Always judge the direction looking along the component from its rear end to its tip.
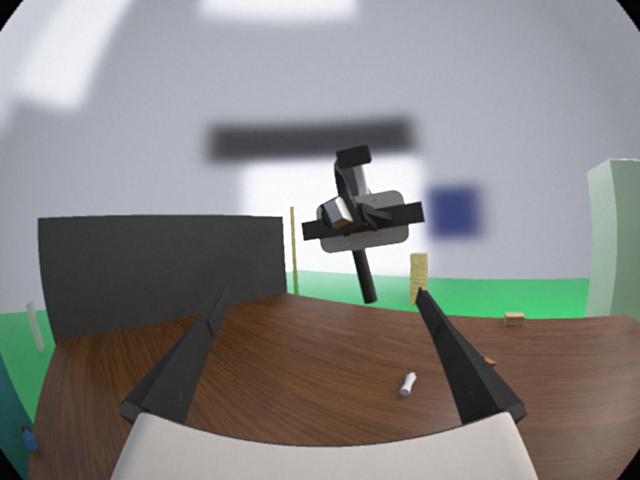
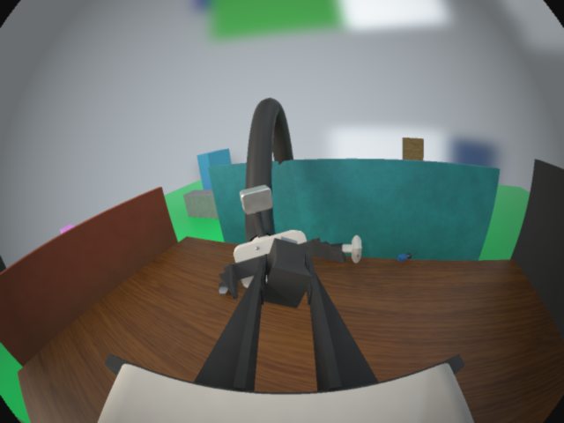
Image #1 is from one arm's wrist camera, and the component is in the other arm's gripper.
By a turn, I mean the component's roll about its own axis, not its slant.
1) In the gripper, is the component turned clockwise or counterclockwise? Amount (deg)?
17° clockwise
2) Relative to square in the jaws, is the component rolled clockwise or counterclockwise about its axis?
Clockwise
